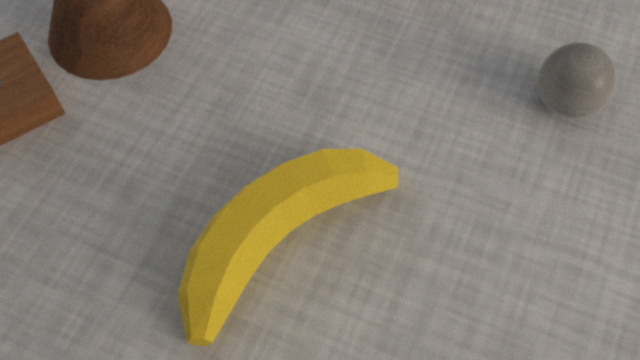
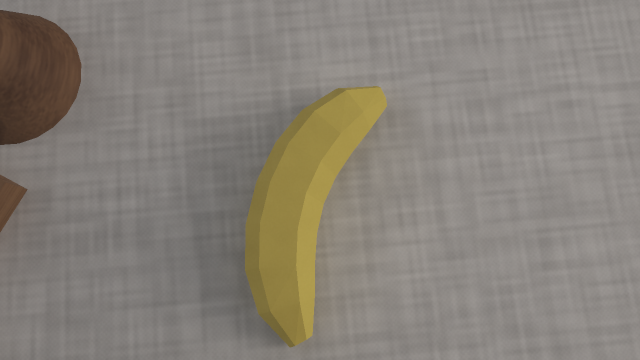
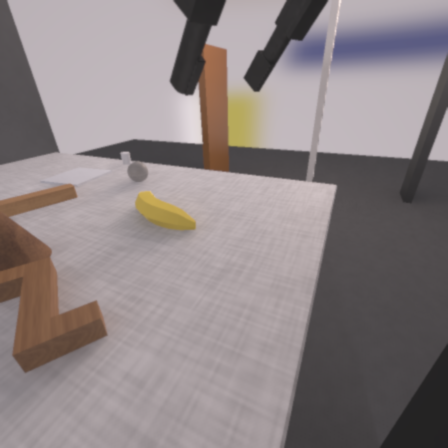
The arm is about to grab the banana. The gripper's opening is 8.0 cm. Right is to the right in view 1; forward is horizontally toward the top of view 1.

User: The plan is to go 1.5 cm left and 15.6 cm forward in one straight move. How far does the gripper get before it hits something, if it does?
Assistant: All the way
